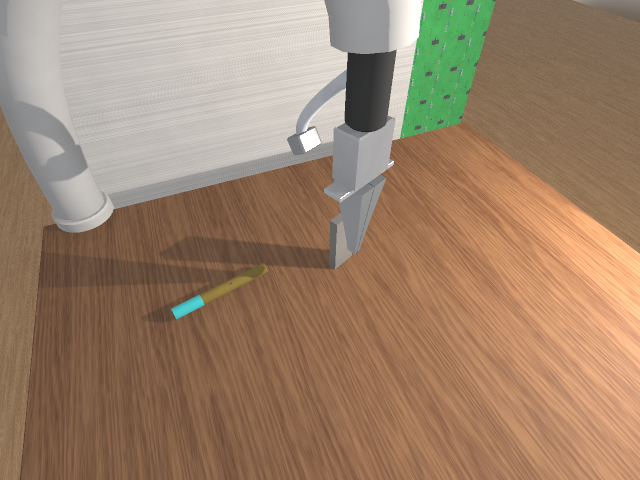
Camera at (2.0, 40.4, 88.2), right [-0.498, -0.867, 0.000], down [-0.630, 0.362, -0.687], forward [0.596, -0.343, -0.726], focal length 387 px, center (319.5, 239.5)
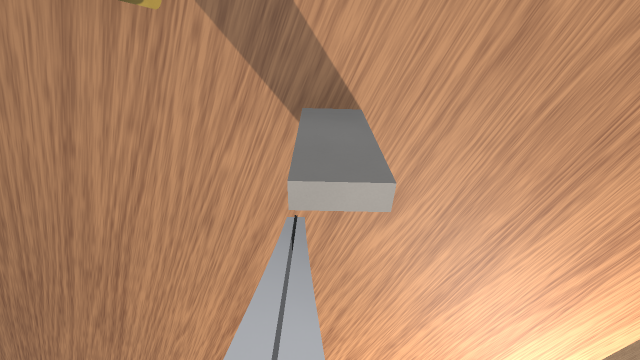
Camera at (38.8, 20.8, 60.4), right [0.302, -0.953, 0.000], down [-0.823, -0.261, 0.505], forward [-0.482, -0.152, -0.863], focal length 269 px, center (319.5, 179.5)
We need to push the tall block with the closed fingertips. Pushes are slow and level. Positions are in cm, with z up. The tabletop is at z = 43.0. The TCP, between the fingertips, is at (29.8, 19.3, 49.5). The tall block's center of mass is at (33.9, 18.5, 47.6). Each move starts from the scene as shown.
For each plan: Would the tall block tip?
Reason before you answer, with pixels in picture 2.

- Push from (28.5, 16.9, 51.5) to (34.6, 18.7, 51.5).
Center of mass: (334, 146)
Path: (332, 281) to (340, 168)
The push is 8.5 cm up, and the edge of the base is 0.6 cm past the center of mass.
Tipping takes table friction over about 0.1, and most tables have more.
Answer: Yes.

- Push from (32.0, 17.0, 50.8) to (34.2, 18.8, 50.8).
Center of mass: (334, 146)
Path: (355, 218) to (334, 166)
The push is 7.8 cm up, and the edge of the base is 0.7 cm past the center of mass.
Tipping takes table friction over about 0.1, and most tables have more.
Answer: Yes.
